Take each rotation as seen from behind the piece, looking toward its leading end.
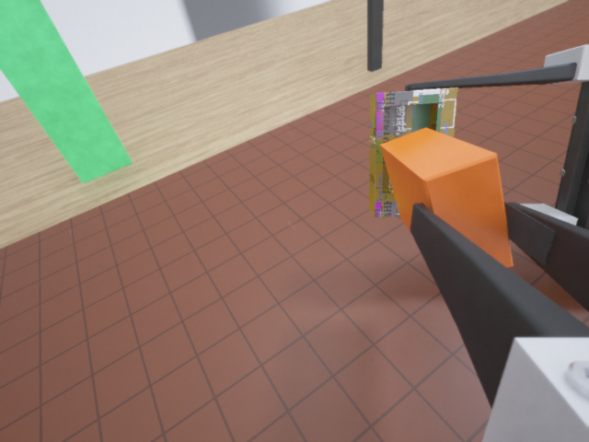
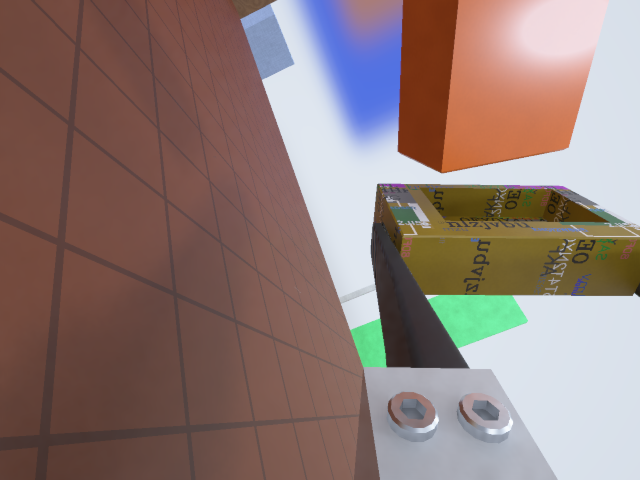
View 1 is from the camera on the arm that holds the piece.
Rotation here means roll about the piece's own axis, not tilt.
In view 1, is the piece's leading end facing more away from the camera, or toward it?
Away
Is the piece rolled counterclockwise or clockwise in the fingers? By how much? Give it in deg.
Counterclockwise, 20°
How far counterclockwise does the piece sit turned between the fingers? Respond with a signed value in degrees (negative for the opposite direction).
+20
